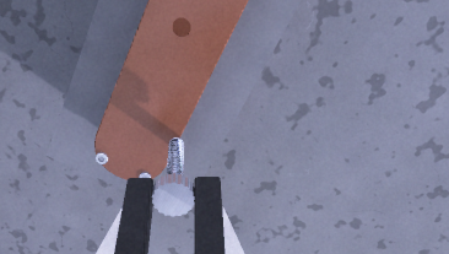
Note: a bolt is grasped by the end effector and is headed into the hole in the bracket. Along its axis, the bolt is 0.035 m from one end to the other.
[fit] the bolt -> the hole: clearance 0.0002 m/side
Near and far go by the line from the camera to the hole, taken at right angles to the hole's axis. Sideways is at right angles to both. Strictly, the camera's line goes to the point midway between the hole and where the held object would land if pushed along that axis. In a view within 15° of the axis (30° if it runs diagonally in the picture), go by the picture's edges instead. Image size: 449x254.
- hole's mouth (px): [181, 27]
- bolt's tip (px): [176, 143]
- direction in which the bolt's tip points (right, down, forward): [-0.02, -0.62, 0.78]
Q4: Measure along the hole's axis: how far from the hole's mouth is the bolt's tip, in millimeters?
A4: Can't tell exactly when looking along the axis: probably 0 to 10 mm. A side view would settle it.
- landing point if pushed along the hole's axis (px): [177, 142]
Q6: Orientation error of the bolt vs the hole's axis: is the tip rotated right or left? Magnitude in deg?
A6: 7° left
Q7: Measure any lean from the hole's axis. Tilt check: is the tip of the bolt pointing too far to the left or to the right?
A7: left
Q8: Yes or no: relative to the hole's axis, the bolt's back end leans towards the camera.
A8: no
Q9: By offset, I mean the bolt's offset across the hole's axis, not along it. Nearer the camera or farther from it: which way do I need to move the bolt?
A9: Nearer the camera.
